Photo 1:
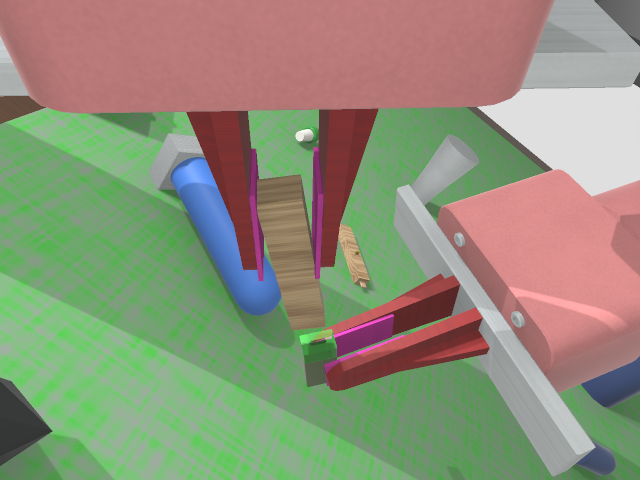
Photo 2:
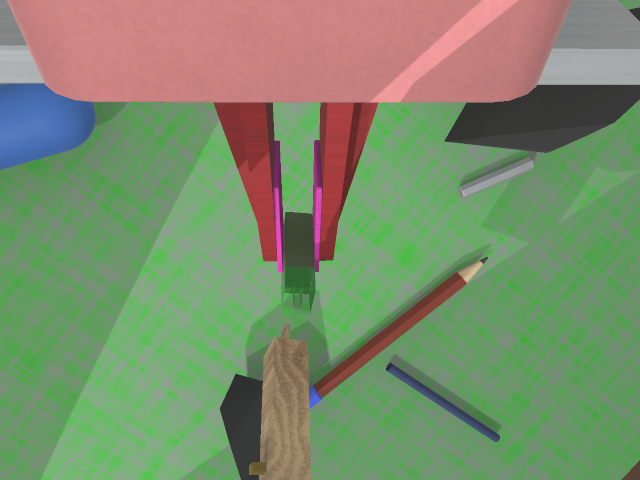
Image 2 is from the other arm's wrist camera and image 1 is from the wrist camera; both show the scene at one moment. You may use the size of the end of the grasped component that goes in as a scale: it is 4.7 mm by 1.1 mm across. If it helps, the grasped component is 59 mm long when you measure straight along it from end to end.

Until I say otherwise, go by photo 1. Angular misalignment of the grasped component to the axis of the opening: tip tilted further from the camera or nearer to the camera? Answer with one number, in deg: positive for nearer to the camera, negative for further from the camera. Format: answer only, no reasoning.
-1
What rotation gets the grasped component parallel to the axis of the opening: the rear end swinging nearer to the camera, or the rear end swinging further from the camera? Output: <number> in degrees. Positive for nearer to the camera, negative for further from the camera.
-1
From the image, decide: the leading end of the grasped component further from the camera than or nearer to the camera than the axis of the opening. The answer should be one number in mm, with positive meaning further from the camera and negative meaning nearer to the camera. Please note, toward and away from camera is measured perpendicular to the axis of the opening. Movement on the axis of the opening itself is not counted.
2.3
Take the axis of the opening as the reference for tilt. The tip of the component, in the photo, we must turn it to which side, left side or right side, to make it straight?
left
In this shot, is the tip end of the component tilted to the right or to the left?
It's tilted to the right.
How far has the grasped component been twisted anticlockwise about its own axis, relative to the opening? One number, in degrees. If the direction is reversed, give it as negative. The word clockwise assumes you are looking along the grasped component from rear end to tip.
-9
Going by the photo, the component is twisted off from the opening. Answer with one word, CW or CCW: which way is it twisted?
CW
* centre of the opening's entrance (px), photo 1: x=318, y=341
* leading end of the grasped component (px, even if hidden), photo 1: x=310, y=325
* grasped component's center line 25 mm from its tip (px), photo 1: x=299, y=279
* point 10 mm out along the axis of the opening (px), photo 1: x=317, y=325
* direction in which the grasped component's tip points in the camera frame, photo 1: [0.10, 0.63, 0.77]
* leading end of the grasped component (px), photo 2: x=285, y=328
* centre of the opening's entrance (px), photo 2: x=297, y=301
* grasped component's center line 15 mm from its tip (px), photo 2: x=284, y=395
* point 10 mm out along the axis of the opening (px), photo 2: x=298, y=340
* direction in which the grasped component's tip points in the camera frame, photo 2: [-0.03, -0.79, 0.61]
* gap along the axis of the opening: 6.2 mm
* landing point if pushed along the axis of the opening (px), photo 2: x=285, y=305
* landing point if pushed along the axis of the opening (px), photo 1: x=310, y=335
